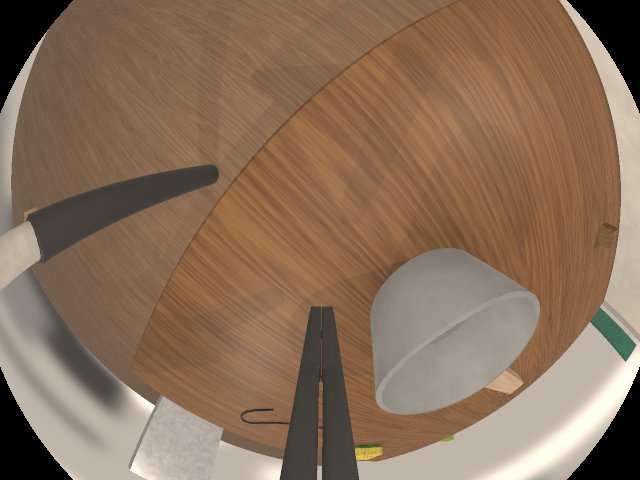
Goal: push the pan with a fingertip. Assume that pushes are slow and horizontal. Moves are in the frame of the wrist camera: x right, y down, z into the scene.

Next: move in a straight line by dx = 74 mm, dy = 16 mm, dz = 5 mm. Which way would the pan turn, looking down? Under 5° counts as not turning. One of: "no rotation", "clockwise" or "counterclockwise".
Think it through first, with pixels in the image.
The push goes from [321, 315] to [441, 328].
In the image, it goes mostly right.
The center of mass is at [451, 333]. Projected to the push's height, it's at [456, 341].
The push's line passes above the center of mass.
Pushing right, above the center of mass, turns it clockwise.
Answer: clockwise

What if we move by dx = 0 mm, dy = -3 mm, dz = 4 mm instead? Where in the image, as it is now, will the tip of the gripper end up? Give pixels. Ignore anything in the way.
[321, 307]
